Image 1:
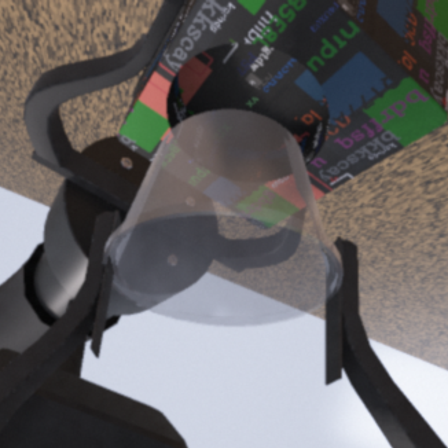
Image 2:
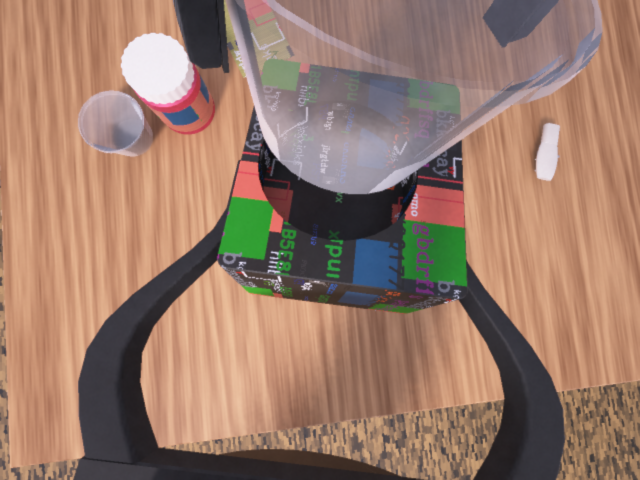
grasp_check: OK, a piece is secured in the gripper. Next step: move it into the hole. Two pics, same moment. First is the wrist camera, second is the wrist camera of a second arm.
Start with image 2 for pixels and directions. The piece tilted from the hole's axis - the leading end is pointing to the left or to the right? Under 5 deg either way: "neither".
left

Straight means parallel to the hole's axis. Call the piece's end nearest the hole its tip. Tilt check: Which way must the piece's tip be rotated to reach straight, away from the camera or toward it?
The tip must be rotated 5° away from the camera.

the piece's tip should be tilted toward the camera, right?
no

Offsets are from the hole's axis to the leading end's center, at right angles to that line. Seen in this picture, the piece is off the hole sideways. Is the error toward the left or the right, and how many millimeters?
Toward the left, 1.0 mm

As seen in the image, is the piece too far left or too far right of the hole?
Too far left

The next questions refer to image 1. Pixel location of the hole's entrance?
(244, 124)

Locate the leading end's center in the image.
(227, 170)

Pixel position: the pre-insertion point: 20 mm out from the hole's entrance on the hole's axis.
(227, 184)

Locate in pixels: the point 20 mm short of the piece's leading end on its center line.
(222, 238)

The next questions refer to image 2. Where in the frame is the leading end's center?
(343, 121)

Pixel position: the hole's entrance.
(339, 164)

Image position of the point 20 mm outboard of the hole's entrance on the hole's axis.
(350, 110)

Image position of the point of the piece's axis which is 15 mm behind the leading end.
(367, 57)

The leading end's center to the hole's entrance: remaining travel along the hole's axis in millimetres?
16.3 mm

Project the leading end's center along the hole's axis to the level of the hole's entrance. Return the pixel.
(335, 163)

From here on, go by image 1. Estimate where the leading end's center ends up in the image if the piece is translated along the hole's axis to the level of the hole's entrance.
(241, 122)

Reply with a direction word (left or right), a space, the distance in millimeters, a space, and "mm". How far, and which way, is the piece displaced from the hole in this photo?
left 0.9 mm
